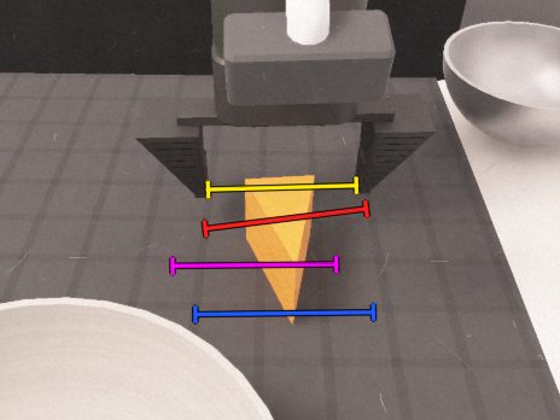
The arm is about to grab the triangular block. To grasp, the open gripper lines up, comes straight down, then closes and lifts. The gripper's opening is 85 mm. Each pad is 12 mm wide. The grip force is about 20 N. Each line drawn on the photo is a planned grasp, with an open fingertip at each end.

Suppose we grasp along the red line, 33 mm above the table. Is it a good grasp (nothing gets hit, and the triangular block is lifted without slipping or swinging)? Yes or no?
Yes
